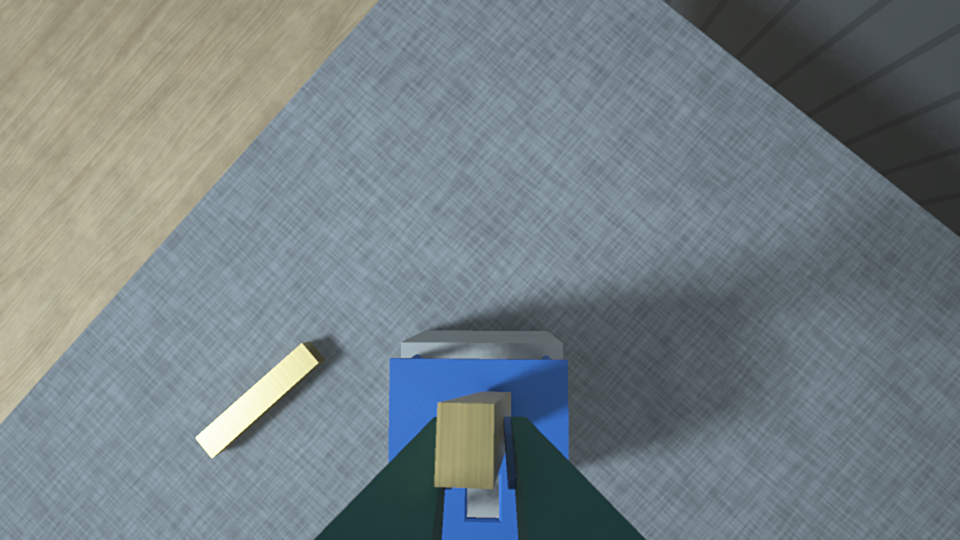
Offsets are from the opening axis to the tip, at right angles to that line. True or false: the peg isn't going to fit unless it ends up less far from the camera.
False
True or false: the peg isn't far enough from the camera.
True
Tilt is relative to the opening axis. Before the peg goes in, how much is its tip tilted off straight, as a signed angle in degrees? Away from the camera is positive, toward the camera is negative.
+11°
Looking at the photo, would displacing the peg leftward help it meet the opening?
Yes
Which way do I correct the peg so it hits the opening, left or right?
left
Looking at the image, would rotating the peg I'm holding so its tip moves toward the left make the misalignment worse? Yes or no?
No
